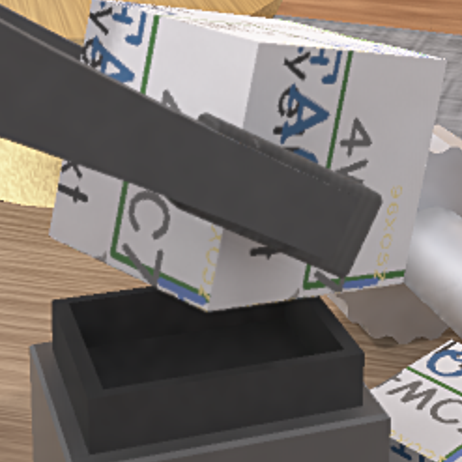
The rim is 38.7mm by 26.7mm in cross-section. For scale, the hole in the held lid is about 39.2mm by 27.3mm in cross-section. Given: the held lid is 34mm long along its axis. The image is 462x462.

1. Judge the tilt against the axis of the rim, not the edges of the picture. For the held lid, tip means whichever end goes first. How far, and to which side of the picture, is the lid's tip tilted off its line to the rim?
10.1° to the left

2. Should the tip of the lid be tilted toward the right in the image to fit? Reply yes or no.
yes

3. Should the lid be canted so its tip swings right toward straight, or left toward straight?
Right

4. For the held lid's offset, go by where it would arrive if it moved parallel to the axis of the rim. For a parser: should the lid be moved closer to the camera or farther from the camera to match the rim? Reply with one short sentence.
It should be moved closer to the camera.

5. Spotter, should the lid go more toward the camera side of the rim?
Yes

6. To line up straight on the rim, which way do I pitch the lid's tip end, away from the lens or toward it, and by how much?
Away from the lens, 12.5°

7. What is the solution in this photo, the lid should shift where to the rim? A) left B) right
A

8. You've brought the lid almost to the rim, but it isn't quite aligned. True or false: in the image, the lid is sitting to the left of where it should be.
False

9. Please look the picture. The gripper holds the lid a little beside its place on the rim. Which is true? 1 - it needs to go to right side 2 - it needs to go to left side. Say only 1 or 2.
2
